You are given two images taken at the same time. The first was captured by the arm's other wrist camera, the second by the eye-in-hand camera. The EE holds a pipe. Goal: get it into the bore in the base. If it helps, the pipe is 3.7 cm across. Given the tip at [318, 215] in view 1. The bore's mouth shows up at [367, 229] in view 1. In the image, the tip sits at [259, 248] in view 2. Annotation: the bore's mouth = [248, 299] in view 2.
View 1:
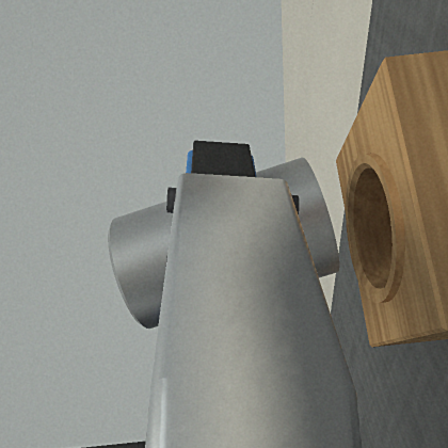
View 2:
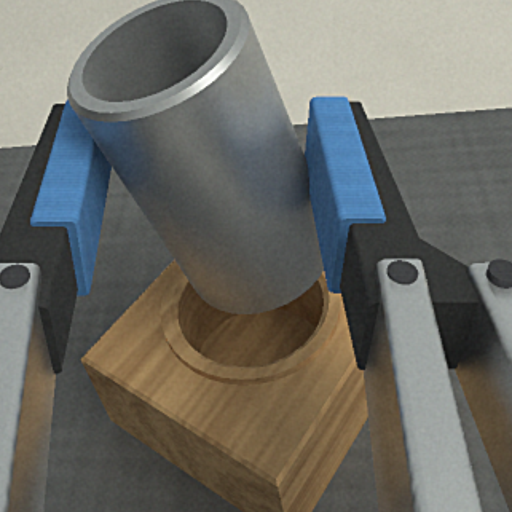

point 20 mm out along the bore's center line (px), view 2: [237, 245]
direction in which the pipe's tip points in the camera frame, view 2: [0.36, 0.68, 0.64]
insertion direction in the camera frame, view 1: [0.99, -0.11, -0.01]
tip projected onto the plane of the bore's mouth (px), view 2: [266, 286]
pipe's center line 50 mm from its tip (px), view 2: [178, 95]
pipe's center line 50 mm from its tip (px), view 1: [166, 262]
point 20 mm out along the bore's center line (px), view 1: [302, 236]
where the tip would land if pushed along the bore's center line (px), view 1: [365, 210]
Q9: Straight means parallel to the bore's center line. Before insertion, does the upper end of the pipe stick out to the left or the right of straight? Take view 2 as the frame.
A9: left
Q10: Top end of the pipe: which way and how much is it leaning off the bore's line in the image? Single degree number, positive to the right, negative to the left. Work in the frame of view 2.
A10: -12°
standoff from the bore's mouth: 14 mm
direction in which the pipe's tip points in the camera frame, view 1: [0.95, -0.30, -0.08]
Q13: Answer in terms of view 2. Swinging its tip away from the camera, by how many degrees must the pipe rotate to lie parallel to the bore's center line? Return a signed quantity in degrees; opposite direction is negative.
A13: -2
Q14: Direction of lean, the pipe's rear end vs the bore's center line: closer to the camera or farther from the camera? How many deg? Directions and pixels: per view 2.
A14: closer, 2 degrees
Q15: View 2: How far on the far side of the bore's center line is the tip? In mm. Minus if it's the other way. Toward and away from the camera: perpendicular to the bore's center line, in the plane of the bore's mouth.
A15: 3
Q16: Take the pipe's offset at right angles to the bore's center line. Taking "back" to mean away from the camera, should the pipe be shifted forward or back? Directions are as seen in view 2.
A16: forward
